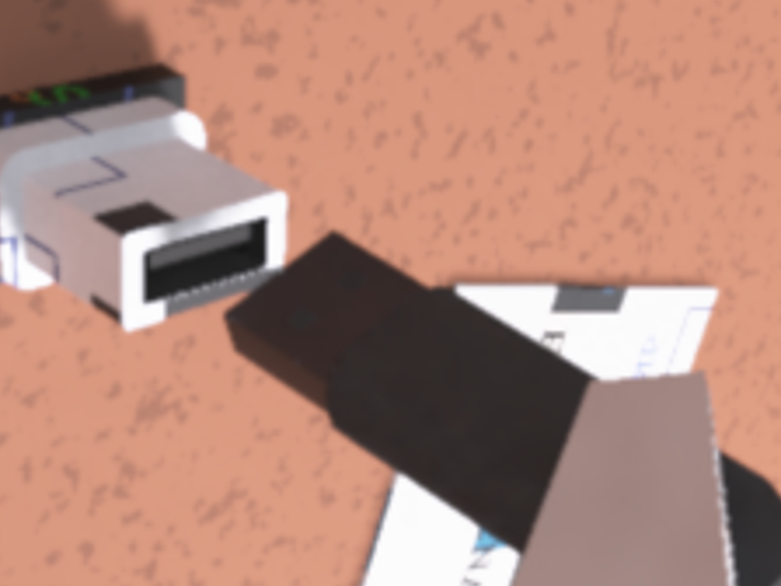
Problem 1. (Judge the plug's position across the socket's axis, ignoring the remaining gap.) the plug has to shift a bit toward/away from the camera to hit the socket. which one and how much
toward, 3.6 mm
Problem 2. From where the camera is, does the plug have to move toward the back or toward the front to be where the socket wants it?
front
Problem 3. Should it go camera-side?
Yes.
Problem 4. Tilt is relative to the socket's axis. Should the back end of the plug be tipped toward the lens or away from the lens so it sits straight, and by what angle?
Toward the lens, 3.4°
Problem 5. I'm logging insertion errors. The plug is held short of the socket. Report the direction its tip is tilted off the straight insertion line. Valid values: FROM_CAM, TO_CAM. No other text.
TO_CAM
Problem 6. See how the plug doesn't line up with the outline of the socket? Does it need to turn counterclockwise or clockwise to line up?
clockwise
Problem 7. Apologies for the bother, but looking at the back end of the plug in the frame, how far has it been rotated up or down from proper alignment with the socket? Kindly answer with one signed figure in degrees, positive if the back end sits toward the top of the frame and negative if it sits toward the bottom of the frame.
-1.6°
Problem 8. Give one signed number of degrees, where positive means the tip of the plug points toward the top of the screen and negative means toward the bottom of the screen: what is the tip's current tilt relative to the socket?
1.6
